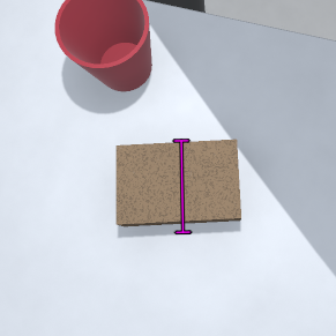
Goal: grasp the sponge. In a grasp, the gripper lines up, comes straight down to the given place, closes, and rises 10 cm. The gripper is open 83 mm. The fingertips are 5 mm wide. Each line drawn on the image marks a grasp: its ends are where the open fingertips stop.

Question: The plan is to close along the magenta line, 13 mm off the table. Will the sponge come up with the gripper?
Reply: Yes.
